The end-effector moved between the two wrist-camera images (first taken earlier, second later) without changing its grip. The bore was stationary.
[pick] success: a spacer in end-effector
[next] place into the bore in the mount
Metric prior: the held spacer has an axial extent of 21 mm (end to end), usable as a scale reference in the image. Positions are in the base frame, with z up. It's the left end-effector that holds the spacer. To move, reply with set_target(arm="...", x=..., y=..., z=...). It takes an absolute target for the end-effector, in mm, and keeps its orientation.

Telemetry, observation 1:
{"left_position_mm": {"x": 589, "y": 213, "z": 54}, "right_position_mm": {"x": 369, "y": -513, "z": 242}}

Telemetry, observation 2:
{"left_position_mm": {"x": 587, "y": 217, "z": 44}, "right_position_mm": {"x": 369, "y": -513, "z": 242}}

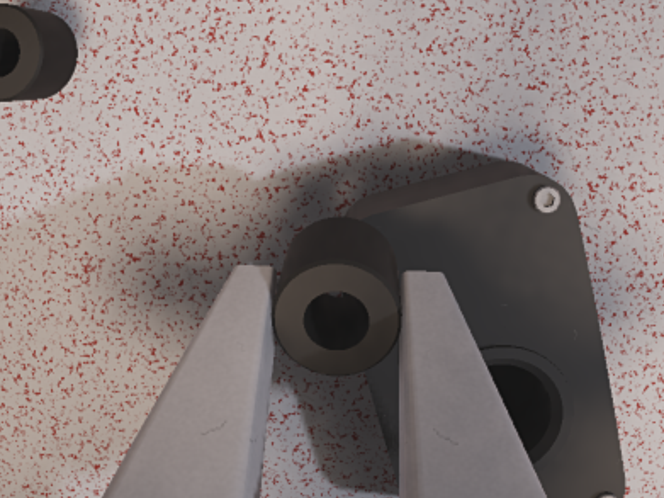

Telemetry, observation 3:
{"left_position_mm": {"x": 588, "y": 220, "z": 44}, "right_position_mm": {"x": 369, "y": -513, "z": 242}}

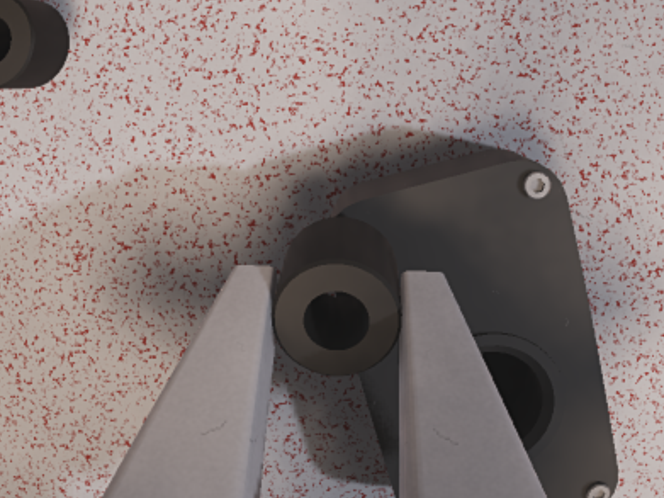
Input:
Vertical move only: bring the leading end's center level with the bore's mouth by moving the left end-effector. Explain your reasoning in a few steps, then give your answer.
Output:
Now at {"x": 588, "y": 220, "z": 44}
Move by {"x": 0, "y": 0, "z": -5}
x: 588 + 0 = 588
y: 220 + 0 = 220
z: 44 - 5 = 39
Answer: set_target(arm="left", x=588, y=220, z=39)
